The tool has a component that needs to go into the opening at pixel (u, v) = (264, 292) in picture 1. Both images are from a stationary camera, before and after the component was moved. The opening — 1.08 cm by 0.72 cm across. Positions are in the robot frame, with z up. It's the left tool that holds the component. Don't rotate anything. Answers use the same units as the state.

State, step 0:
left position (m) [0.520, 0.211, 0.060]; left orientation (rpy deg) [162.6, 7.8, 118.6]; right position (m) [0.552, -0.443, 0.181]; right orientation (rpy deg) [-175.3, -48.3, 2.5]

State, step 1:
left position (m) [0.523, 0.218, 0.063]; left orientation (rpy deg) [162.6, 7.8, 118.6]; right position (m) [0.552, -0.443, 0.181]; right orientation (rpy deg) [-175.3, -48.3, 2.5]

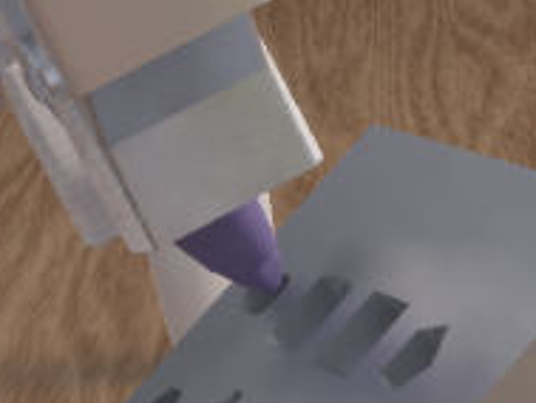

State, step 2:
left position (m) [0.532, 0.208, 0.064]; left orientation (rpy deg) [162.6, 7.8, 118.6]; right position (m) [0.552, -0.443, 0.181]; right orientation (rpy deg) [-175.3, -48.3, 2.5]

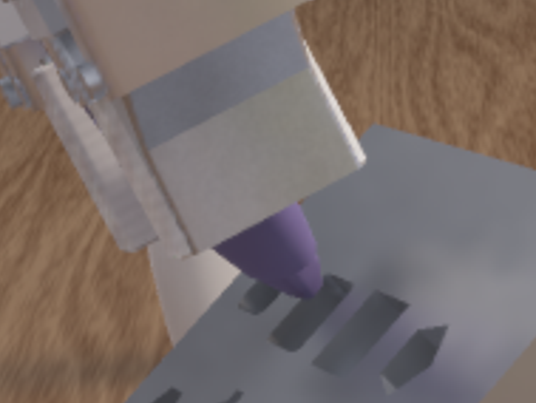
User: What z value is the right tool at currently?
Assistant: 0.181
